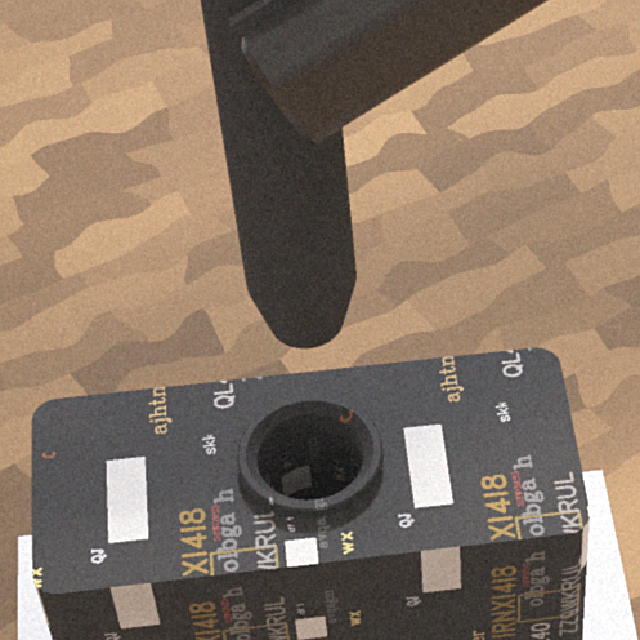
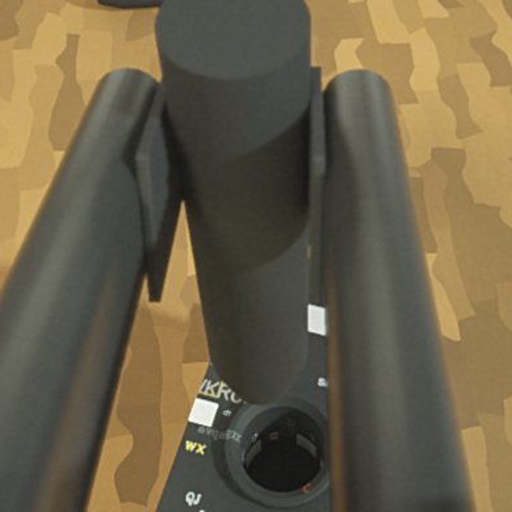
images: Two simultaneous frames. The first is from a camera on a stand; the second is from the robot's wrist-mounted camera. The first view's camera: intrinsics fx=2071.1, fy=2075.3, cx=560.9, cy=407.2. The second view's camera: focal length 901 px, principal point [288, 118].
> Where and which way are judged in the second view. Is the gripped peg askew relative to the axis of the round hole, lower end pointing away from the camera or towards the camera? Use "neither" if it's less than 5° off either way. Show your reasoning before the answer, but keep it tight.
If it were straight, the gripped peg would be seen about 25° from end-on
It's seen about 25° from end-on
Its back end leans 25 - 25 = 0°
Final answer: neither
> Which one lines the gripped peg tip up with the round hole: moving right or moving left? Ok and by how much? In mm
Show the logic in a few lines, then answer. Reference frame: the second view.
Lower end at [260, 373], round hole at [282, 445]
Gap along the axis ≈ 41.7 mm
Pushed straight in, it lands at [266, 450]
Its miss has a component of 15.8 px left
Scale that way ≈ 4.24 px/mm
Offset = 15.8 / 4.24 = 3.7 mm
Final answer: right, 3.7 mm
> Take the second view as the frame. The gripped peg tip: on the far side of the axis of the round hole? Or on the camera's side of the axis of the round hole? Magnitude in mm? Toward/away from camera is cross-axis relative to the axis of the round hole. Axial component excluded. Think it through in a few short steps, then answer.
The second view: lower end at [260, 373], round hole at [282, 445]
The first view: lower end at [306, 320], round hole at [309, 450]
Let g be the gap along the axis, d the offset away from the second view's camera, and s the offset to the right in the second view
s ≈ -3.7 mm
In the second view it looks 13.6 mm out along the axis: 0.35 g + 0.94 d + 0.02 s = 13.6
In the first view it looks 22.7 mm out along the axis: 0.6 g - 0.26 d + 0.75 s = 22.7
Solving: g = 42.0 mm, d = -1.1 mm
Final answer: camera's side, 1.1 mm
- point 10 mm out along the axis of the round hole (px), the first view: [306, 418]
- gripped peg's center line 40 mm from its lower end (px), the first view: [286, 158]
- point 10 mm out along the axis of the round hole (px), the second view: [281, 428]
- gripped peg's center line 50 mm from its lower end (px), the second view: [249, 234]
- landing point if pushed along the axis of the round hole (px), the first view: [322, 462]
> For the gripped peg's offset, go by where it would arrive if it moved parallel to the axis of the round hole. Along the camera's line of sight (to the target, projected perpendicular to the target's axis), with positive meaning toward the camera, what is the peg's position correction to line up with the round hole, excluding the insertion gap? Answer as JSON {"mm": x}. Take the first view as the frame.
{"mm": -3.2}
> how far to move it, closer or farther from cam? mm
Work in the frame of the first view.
farther, 3.2 mm
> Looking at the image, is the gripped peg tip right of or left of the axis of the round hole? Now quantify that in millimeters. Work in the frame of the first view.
right, 2.2 mm
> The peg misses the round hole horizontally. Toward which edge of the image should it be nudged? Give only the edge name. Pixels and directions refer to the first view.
left
